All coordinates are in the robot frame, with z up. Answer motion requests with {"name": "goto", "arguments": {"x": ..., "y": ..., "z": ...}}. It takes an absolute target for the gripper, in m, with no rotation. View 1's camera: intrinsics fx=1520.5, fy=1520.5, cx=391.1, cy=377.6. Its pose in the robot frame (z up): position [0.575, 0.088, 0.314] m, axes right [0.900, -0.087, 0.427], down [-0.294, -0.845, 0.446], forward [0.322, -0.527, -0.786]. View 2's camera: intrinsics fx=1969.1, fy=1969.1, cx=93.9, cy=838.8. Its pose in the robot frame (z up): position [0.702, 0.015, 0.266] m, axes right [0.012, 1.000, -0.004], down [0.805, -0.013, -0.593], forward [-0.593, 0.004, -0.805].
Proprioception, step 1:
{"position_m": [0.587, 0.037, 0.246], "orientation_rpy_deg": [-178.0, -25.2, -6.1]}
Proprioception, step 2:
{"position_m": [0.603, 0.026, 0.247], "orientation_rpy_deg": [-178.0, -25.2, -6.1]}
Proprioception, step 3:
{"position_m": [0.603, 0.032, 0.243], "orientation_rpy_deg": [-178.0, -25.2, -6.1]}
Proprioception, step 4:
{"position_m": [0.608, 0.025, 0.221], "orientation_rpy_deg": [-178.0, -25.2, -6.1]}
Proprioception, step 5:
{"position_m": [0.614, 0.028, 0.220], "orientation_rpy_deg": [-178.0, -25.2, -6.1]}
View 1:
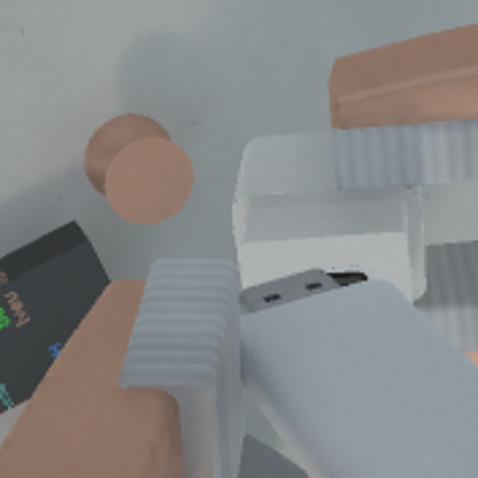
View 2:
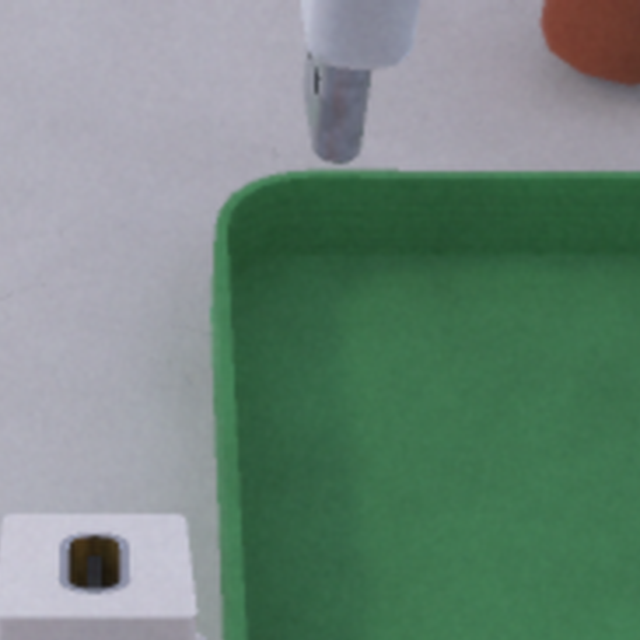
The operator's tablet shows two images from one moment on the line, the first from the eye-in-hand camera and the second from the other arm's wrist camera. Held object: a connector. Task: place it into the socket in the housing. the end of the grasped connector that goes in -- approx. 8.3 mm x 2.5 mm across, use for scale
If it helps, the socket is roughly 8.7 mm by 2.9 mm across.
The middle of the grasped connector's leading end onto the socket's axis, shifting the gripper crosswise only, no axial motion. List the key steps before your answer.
Now at [0.614, 0.028, 0.220]
Move by [0.002, -0.012, 0.001]
x: 0.614 + 0.002 = 0.616
y: 0.028 - 0.012 = 0.016
z: 0.220 + 0.001 = 0.221
Answer: {"name": "goto", "arguments": {"x": 0.616, "y": 0.016, "z": 0.221}}

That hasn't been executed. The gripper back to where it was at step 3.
{"name": "goto", "arguments": {"x": 0.603, "y": 0.032, "z": 0.243}}

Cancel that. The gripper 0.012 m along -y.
{"name": "goto", "arguments": {"x": 0.614, "y": 0.016, "z": 0.220}}
